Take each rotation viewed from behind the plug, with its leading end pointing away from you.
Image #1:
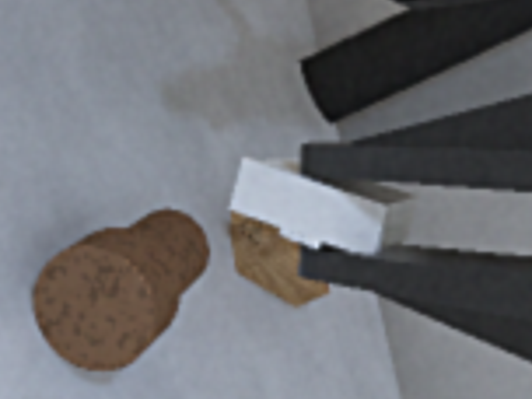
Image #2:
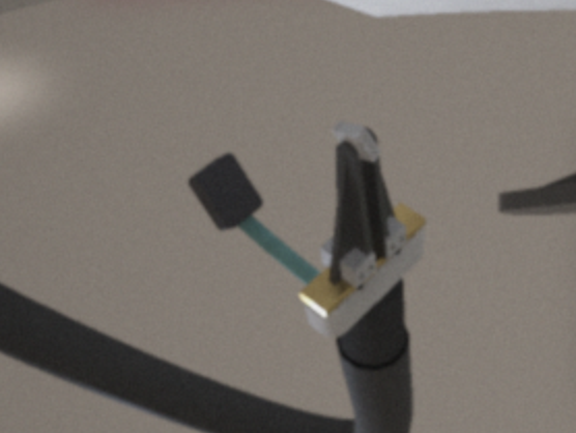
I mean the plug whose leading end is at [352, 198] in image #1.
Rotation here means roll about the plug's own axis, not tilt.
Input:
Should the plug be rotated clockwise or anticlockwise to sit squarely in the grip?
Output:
Anticlockwise
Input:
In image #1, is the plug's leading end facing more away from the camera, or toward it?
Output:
Away
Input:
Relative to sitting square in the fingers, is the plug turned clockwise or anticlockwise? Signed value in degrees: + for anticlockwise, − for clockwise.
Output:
-15
